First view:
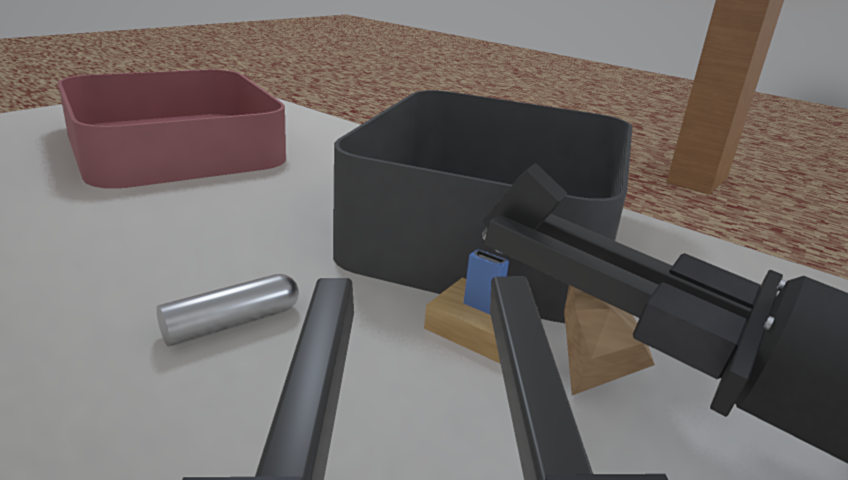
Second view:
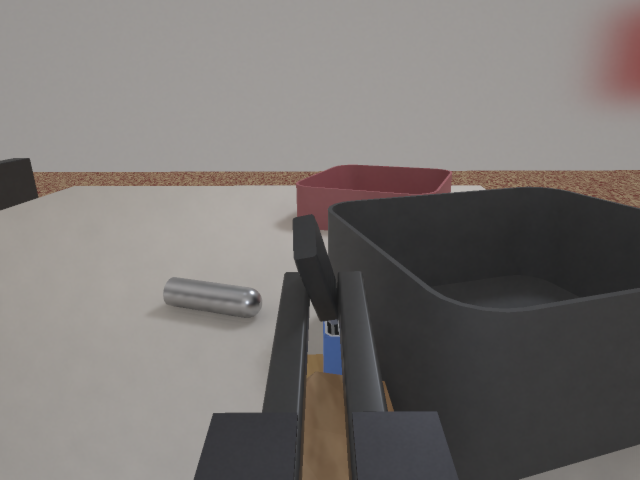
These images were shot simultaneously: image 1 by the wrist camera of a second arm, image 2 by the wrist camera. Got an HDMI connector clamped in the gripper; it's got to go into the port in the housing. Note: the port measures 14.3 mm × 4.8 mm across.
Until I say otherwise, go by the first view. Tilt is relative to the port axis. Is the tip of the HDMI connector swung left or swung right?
It's swung left.
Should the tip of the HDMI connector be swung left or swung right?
It should be swung right.
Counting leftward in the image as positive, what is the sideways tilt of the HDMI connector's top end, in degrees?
-22°
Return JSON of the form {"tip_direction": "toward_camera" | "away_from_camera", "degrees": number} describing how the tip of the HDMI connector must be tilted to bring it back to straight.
{"tip_direction": "toward_camera", "degrees": 26}
